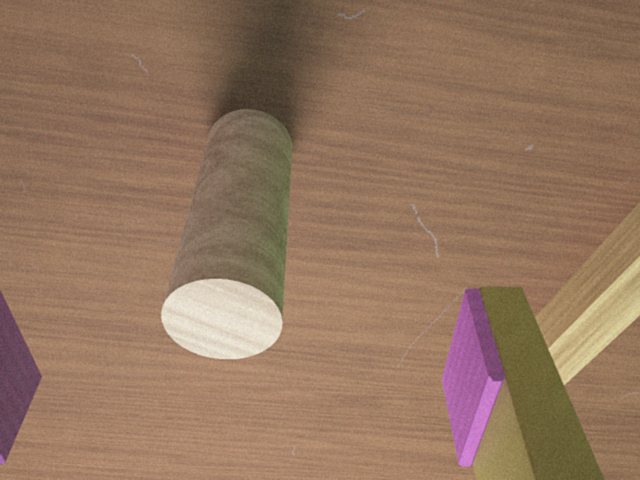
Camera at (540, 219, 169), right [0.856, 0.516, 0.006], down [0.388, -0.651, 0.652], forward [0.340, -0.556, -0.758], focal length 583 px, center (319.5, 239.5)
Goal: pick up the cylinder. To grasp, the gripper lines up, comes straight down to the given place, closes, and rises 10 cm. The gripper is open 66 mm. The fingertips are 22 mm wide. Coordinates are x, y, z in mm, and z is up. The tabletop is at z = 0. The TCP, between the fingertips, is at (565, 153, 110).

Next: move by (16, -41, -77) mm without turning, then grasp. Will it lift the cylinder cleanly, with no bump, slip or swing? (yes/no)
yes
